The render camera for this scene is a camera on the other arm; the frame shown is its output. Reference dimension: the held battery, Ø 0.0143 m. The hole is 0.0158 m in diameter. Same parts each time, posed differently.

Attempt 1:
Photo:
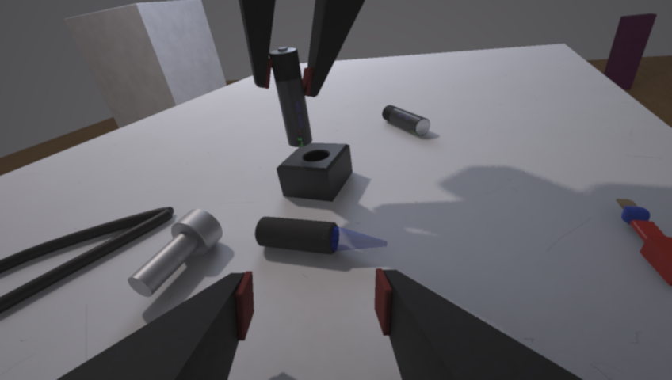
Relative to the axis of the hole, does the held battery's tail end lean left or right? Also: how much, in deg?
0°

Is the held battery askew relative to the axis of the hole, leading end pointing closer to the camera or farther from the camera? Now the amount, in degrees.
farther, 4°
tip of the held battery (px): (300, 142)
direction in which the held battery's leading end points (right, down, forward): [0.11, 0.82, 0.56]

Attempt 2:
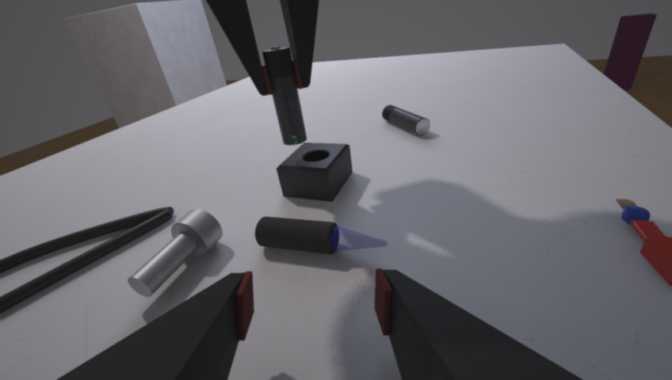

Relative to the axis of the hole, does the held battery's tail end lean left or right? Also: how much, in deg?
0°

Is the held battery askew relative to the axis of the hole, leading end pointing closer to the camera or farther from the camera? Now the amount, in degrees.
closer, 2°
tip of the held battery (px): (295, 141)
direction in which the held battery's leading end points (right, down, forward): [0.14, 0.87, 0.47]

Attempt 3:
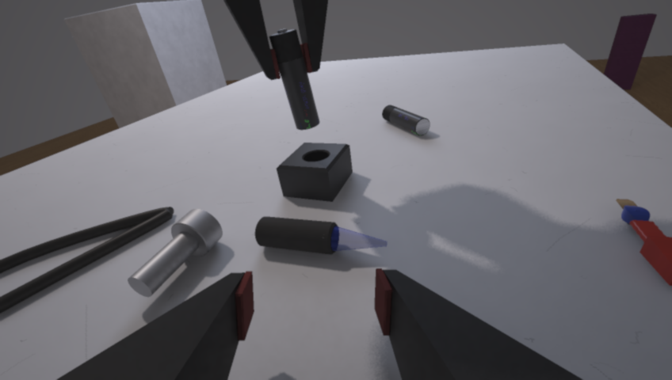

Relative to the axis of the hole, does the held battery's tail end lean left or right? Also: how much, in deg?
left, 5°

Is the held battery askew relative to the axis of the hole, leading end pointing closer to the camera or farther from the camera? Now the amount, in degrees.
0°
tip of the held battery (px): (308, 125)
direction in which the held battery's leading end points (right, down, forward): [0.22, 0.83, 0.51]

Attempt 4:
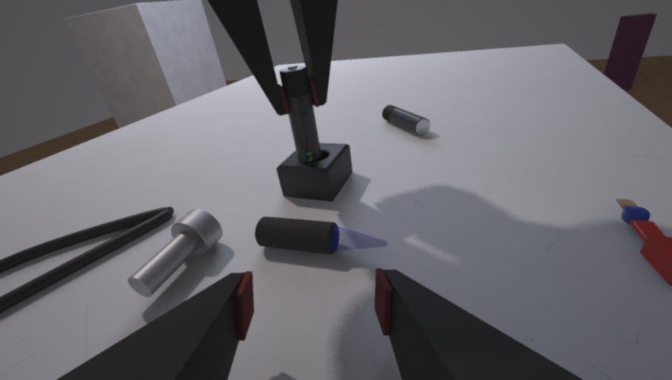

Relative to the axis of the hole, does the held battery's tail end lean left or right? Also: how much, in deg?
0°

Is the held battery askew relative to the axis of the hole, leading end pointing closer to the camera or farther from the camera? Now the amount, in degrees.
0°
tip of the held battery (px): (309, 156)
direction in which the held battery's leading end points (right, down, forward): [0.13, 0.85, 0.51]
